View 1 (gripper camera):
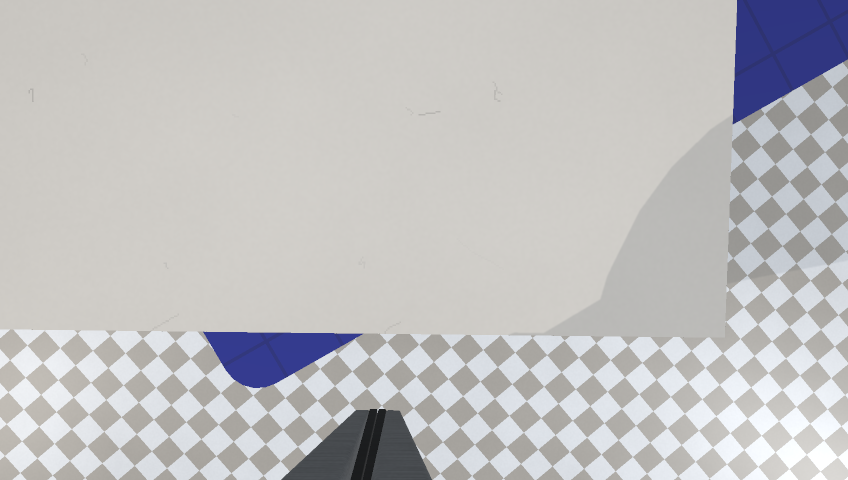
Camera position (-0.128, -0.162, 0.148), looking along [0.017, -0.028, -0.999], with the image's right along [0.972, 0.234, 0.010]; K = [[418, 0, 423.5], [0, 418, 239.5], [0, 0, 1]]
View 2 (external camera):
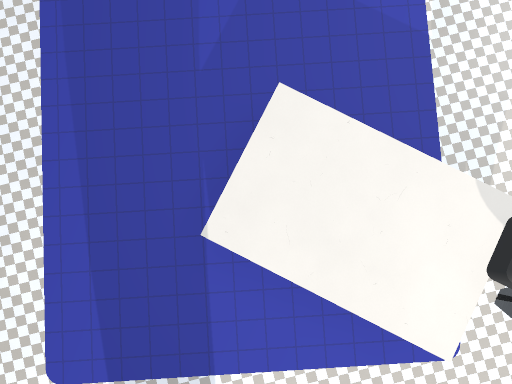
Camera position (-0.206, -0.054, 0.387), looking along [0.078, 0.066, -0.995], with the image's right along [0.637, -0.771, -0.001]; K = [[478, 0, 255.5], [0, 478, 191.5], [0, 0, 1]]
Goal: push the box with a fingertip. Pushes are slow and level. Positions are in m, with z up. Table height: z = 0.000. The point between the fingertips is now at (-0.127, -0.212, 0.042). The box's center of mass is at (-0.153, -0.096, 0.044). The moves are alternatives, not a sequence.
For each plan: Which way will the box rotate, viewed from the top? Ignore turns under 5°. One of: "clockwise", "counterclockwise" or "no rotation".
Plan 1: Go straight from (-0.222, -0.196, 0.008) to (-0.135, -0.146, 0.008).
counterclockwise
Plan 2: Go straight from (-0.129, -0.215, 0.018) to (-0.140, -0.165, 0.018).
no rotation
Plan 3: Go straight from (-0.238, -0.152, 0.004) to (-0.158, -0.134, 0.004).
counterclockwise
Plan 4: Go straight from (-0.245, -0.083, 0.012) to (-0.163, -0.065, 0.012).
clockwise
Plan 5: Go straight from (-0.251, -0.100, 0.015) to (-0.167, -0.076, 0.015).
clockwise
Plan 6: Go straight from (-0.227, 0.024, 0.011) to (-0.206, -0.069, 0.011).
counterclockwise
